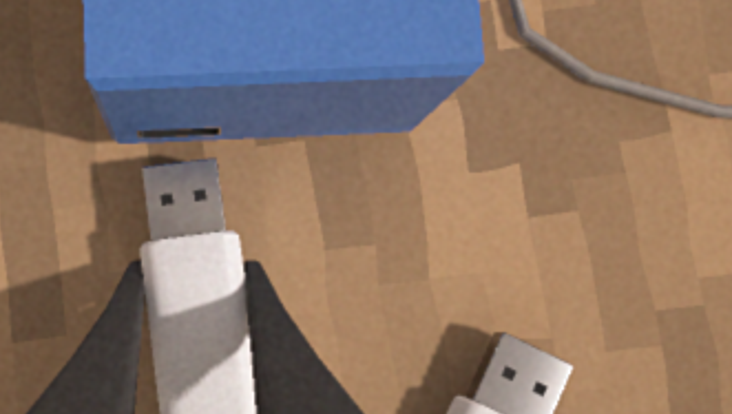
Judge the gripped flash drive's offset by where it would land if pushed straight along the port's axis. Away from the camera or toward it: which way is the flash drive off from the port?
away
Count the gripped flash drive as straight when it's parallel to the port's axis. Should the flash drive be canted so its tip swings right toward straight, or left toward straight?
Right
